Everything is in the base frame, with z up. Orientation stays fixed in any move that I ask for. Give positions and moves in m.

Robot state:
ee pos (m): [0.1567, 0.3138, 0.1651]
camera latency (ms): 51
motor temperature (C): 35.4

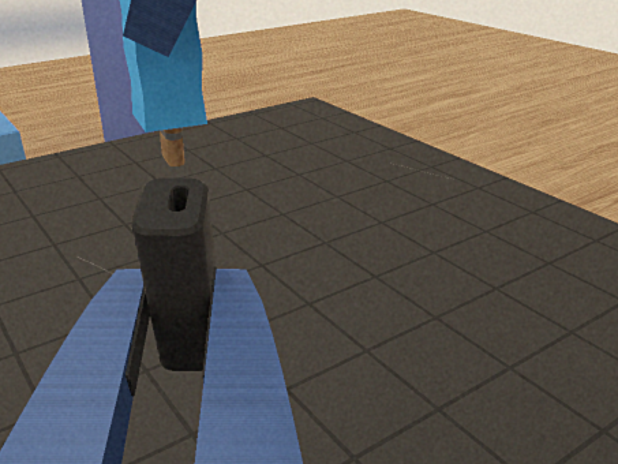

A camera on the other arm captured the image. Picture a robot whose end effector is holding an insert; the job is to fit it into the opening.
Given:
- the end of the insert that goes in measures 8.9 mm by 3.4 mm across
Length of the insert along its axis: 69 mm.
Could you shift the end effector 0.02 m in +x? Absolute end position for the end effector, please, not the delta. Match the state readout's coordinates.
[0.1767, 0.3138, 0.1651]
